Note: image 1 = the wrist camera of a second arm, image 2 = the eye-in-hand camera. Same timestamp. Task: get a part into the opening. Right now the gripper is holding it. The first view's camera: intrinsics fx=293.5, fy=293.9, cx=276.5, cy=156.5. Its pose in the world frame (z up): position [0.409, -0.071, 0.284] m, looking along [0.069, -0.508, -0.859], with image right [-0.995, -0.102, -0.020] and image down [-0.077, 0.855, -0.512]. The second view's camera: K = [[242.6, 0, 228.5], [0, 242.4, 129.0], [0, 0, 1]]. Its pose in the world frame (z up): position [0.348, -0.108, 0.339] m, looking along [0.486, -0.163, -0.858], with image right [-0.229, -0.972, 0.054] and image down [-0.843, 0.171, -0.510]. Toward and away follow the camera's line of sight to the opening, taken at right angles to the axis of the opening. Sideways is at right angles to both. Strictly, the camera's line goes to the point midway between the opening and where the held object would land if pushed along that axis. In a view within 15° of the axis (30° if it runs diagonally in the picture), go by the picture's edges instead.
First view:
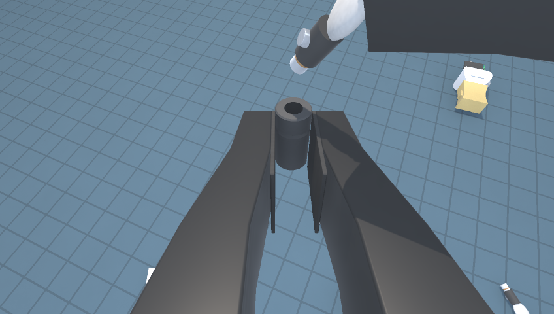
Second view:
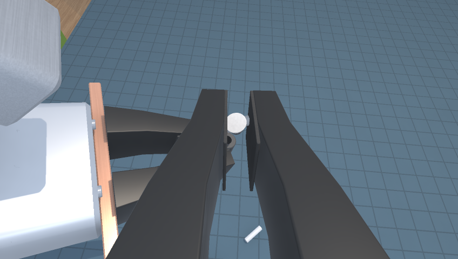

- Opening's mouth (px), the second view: (226, 139)
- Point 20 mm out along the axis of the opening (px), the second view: (236, 120)
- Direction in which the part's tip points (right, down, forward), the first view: [-0.41, 0.25, 0.88]
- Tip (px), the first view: (297, 66)
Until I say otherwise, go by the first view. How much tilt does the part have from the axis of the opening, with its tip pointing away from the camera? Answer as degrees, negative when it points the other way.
24
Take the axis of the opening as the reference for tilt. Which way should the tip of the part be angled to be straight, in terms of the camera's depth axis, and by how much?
Toward the camera, 24°
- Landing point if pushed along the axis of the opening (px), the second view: (230, 140)
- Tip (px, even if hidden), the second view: (236, 128)
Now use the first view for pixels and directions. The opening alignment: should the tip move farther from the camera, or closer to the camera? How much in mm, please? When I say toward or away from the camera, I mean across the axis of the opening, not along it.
Closer, 2.1 mm
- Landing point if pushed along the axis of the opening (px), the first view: (295, 103)
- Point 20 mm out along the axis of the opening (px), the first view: (297, 44)
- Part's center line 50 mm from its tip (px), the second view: (235, 122)
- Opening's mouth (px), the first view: (293, 107)
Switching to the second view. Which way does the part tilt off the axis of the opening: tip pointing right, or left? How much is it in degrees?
Right, 1°
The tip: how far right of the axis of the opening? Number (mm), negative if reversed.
1.9
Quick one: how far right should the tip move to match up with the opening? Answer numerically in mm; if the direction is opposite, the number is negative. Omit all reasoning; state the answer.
-1.9
